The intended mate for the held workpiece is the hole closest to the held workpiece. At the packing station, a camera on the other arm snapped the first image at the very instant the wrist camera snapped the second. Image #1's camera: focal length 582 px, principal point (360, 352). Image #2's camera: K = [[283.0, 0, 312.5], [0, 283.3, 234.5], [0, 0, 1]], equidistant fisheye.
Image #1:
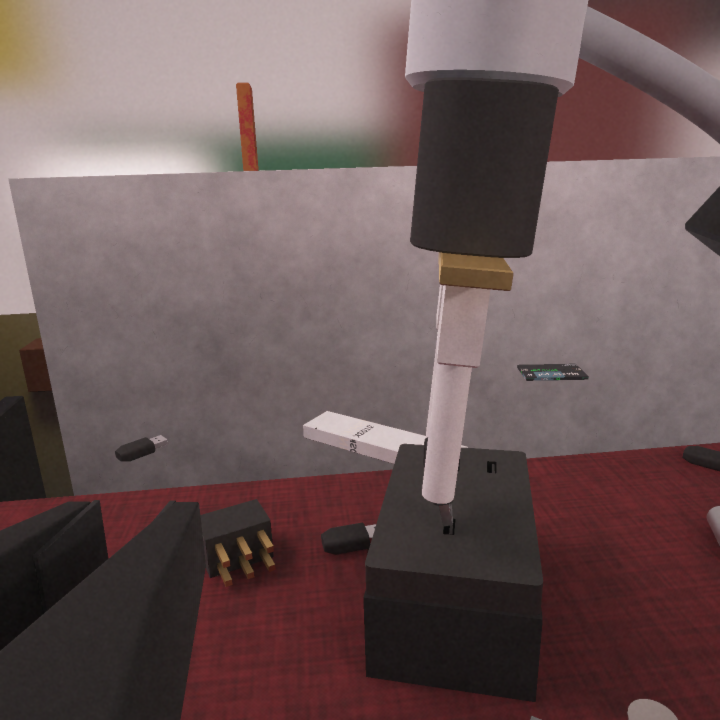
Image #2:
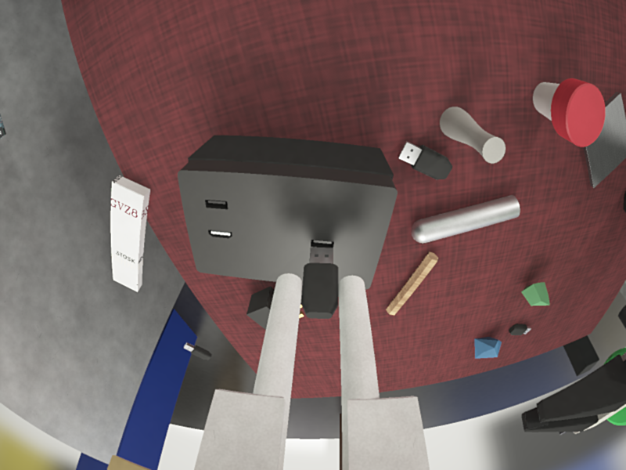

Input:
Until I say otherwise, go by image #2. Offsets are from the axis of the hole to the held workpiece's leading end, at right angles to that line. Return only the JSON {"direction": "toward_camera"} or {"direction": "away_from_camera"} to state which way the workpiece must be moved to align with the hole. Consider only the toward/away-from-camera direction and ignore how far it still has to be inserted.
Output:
{"direction": "toward_camera"}
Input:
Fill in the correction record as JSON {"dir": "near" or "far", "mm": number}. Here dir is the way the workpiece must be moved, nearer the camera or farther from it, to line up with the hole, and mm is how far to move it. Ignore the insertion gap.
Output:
{"dir": "near", "mm": 0.7}
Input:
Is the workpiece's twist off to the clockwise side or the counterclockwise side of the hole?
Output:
counterclockwise
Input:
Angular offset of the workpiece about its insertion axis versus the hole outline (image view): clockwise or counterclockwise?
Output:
counterclockwise
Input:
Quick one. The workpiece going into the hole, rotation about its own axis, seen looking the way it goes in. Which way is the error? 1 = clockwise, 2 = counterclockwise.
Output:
2
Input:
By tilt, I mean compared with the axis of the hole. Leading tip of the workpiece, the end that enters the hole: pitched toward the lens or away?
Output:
Toward the lens
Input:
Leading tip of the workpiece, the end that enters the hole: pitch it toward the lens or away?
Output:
Away
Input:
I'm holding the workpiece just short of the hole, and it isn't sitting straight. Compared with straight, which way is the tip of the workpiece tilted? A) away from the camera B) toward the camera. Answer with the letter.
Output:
B
